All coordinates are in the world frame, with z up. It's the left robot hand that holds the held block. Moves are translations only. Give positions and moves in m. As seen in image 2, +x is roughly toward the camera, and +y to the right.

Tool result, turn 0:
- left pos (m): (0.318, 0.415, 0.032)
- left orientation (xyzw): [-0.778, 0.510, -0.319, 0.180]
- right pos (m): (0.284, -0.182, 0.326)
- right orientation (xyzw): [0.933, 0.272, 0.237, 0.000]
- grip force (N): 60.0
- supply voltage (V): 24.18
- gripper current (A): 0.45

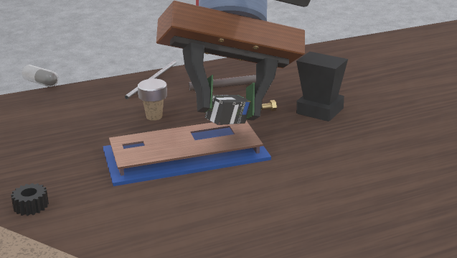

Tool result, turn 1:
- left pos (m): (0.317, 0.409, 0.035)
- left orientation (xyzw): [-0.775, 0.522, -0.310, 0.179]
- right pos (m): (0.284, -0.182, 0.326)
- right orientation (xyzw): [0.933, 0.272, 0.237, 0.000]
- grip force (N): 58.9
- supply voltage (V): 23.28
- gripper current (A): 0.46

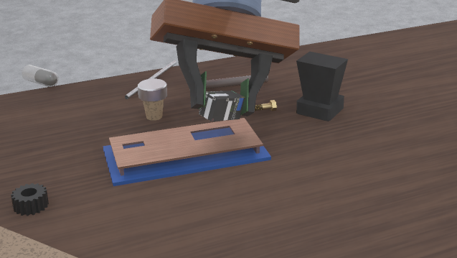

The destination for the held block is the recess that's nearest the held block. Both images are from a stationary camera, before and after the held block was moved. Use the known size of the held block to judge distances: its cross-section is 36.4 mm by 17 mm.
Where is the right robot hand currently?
(0.284, -0.182, 0.326)
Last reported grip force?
58.9 N
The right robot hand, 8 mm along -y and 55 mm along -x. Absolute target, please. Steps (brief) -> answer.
Now at (0.284, -0.182, 0.326)
Move by (-0.055, -0.008, 0.000)
x: 0.284 - 0.055 = 0.229
y: -0.182 - 0.008 = -0.190
z: 0.326 + 0.000 = 0.326
Answer: (0.229, -0.190, 0.326)
